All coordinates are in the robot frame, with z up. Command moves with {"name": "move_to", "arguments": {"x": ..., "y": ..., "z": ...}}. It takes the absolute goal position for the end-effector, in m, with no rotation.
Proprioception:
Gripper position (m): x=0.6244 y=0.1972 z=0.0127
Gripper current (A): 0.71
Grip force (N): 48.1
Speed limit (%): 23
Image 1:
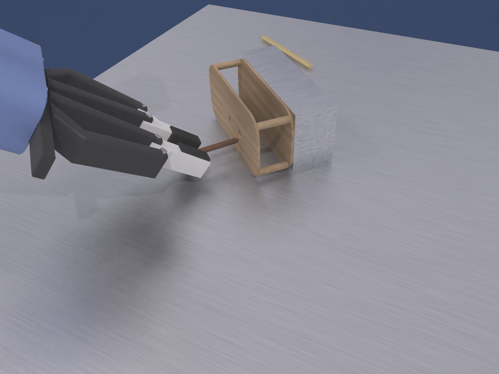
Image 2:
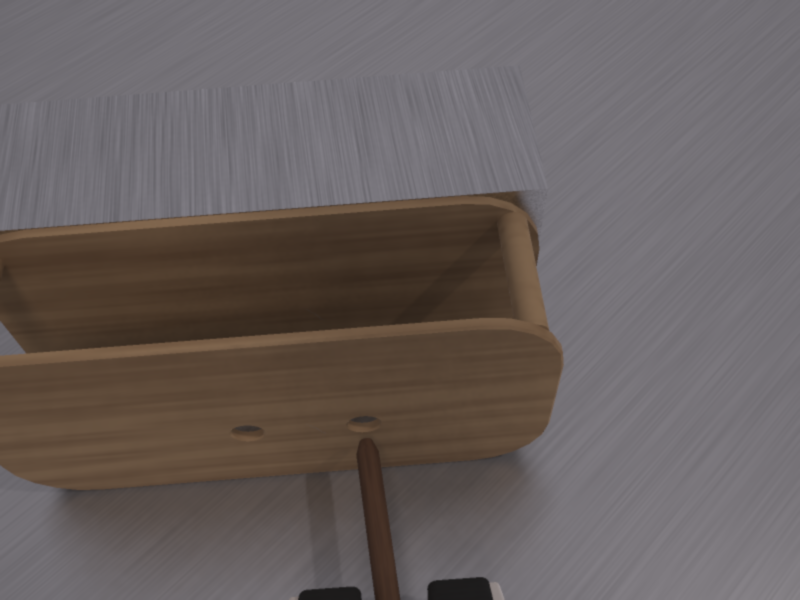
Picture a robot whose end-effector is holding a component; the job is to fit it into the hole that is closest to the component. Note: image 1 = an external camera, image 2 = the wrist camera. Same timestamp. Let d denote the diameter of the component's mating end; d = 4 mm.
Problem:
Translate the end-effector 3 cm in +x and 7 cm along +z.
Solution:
{"name": "move_to", "arguments": {"x": 0.6544, "y": 0.1972, "z": 0.0827}}

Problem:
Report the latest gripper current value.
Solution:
0.71 A
